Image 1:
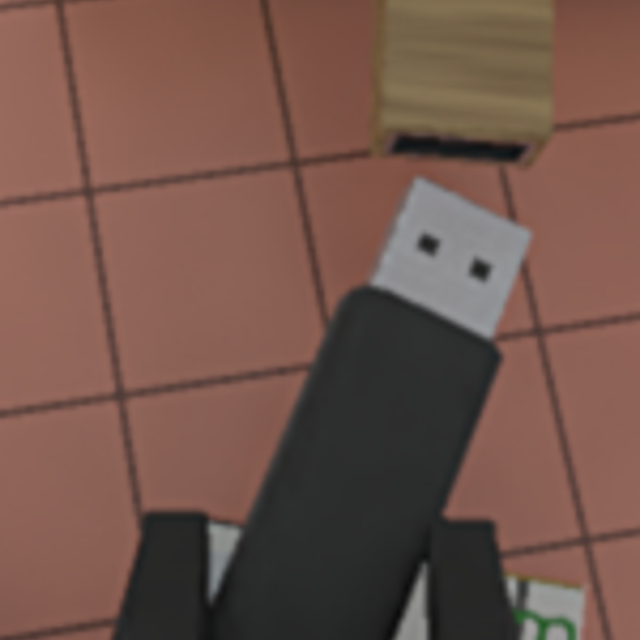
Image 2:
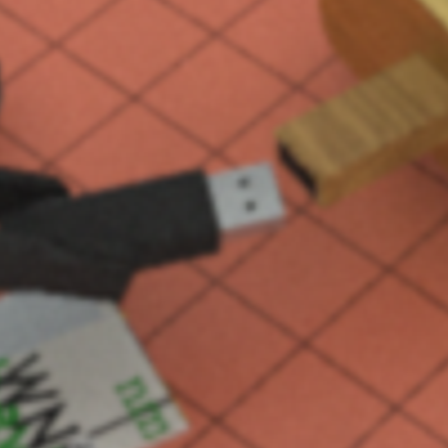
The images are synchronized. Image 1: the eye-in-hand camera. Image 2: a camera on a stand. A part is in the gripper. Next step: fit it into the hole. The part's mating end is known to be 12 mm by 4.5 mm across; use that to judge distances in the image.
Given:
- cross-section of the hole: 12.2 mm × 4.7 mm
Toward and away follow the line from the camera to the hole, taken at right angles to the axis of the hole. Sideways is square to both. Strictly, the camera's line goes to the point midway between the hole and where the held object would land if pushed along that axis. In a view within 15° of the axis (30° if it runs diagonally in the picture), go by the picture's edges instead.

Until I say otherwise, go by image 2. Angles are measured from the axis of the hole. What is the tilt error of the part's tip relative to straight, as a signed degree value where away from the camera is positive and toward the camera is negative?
-12.4°

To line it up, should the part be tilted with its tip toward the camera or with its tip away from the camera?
Tilt it 12.4° with its tip away from the camera.

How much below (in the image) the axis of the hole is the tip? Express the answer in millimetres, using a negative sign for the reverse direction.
2

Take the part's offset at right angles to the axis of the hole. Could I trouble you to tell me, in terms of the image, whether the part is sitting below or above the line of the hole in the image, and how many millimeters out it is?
Below, 2 mm

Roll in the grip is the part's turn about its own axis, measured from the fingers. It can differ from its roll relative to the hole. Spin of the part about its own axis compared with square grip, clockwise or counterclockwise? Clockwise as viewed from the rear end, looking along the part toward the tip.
Clockwise

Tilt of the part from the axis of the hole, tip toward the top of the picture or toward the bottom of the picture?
Down

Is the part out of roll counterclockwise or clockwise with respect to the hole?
Clockwise

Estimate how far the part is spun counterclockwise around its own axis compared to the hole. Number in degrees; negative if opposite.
-8.0

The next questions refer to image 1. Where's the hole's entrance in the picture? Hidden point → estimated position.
(458, 148)

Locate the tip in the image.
(467, 209)

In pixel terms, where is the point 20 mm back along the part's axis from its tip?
(389, 403)

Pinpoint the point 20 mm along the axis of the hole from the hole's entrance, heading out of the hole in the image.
(455, 359)

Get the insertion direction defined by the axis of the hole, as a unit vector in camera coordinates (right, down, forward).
[0.05, -0.96, 0.27]

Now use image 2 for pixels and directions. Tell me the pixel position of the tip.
(278, 194)

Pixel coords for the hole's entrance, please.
(297, 169)

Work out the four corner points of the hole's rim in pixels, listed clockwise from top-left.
(278, 140), (315, 180), (316, 199), (279, 158)

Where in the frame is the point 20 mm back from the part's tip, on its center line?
(169, 219)

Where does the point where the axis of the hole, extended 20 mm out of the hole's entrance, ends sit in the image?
(203, 220)

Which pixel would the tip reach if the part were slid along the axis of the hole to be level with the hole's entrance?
(302, 181)

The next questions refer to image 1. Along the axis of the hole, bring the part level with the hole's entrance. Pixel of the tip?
(468, 157)
